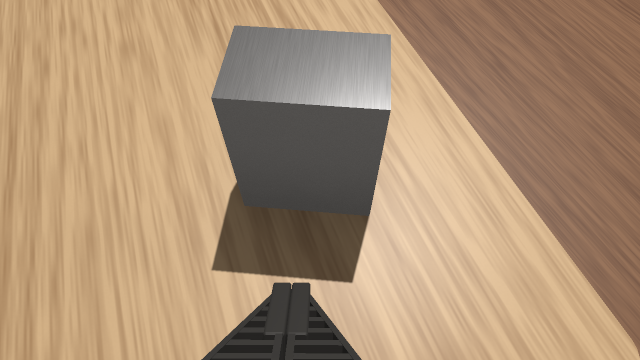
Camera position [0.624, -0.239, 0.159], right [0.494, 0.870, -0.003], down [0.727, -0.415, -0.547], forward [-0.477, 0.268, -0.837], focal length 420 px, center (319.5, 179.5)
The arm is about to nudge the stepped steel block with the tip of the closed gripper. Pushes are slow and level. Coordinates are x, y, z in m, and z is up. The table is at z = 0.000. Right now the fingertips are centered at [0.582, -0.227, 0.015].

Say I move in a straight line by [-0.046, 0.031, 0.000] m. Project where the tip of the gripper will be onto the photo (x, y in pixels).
[307, 174]

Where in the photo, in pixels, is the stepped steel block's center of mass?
[312, 116]

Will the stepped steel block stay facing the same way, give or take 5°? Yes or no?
Yes

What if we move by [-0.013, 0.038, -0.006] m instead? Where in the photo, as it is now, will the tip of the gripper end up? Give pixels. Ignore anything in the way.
[363, 235]
